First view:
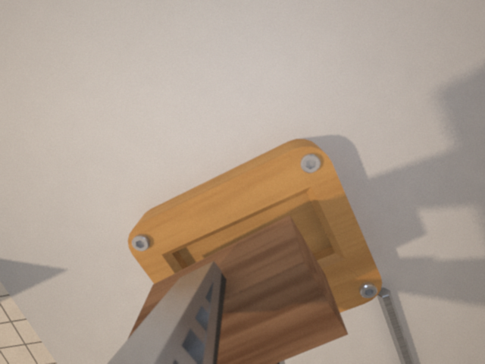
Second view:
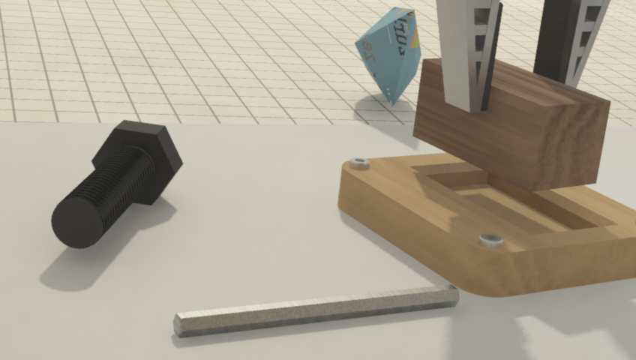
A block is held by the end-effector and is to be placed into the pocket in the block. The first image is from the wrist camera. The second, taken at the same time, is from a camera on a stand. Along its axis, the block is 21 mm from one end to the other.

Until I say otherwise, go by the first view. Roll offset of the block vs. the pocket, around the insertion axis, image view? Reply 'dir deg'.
ccw 3.4

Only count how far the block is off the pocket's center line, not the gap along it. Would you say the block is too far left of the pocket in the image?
Yes

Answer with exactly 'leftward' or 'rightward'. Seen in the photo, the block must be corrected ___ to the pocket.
rightward

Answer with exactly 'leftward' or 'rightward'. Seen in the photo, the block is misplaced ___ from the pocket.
leftward

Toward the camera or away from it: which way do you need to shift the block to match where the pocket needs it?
Toward

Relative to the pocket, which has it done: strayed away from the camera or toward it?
away

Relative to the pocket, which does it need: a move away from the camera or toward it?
toward
